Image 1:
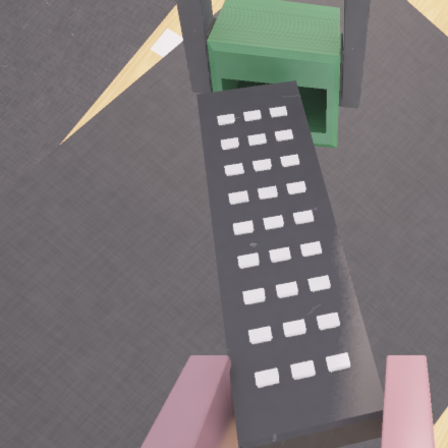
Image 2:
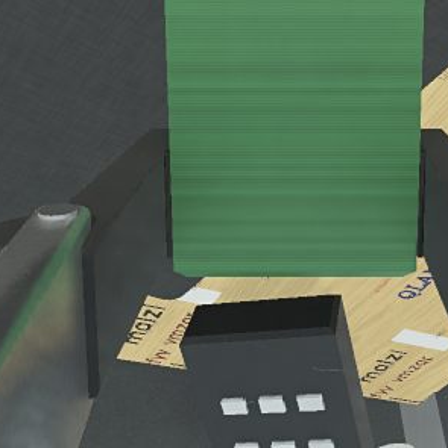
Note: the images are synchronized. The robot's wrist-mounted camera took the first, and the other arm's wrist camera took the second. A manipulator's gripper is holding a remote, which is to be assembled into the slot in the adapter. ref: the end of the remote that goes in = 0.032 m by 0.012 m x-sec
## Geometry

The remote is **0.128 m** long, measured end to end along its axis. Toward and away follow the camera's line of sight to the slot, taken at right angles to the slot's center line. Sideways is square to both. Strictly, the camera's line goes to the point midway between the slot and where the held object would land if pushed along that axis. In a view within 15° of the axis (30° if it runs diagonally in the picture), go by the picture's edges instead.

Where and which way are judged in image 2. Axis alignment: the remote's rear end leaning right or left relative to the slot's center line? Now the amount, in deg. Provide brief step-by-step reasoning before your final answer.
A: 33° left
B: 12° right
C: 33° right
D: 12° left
Tip at (260, 315)
30 mm back along its center line: (290, 428)
If it were straight, that would be at (261, 447)
The difference has a component of 28.6 px right
At about 4.7 px/mm, that's 28.6 / 4.7 = 6.1 mm
Its rear end leans asin(6.1 / 30) = 12° that way, so its tip points left
Answer: B

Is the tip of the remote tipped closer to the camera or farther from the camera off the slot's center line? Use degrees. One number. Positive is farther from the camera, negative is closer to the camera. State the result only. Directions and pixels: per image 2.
-9

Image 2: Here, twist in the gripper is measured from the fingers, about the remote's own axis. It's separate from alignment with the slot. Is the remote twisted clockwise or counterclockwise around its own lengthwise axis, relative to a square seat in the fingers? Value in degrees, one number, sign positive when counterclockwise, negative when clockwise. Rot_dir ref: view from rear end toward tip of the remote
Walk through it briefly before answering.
Across its tip, its midline runs from (191, 320) to (332, 309)
Square in the fingers, that would run from (191, 319) to (331, 310)
So it's rolled about 1° clockwise
Answer: -1

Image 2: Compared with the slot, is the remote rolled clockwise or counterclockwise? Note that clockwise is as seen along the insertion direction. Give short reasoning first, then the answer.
Across its tip, its midline runs from (191, 320) to (332, 309)
Matched to the slot, that would run from (188, 328) to (332, 302)
So it's rolled about 9° counterclockwise
Answer: Counterclockwise

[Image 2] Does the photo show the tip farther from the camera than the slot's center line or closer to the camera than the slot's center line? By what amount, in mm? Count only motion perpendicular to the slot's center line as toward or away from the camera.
6.2 mm closer

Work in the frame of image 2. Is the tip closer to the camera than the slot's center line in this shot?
Yes
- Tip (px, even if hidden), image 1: (250, 102)
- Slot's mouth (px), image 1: (275, 107)
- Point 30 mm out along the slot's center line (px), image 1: (269, 146)
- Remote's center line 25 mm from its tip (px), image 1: (260, 149)
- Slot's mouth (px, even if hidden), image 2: (294, 240)
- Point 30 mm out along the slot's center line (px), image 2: (294, 371)
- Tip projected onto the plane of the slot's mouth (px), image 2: (259, 253)
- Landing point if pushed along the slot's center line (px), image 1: (254, 86)
